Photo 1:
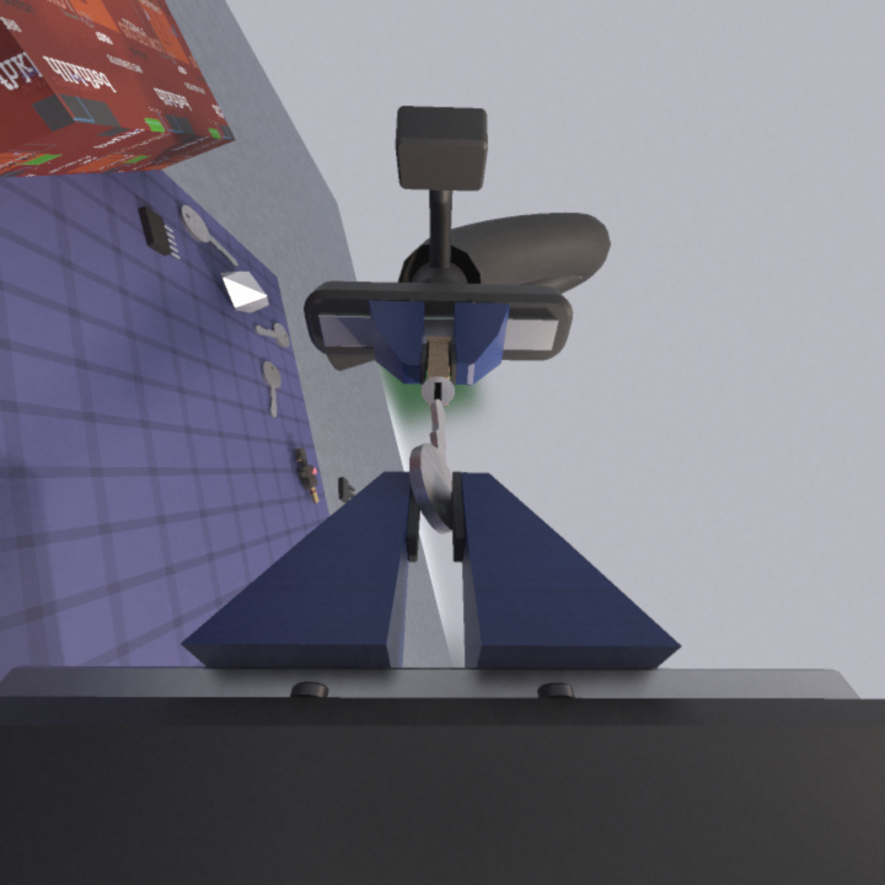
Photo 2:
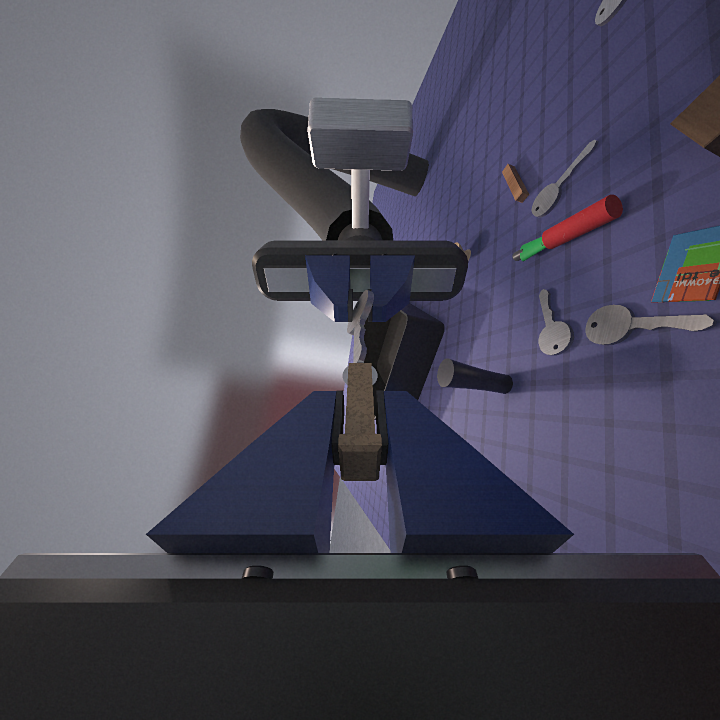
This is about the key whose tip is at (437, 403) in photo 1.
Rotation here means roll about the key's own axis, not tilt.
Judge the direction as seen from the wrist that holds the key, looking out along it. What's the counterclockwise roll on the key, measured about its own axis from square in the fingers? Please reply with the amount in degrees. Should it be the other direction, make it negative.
28
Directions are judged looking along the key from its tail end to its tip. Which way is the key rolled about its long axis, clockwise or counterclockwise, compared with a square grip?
counterclockwise
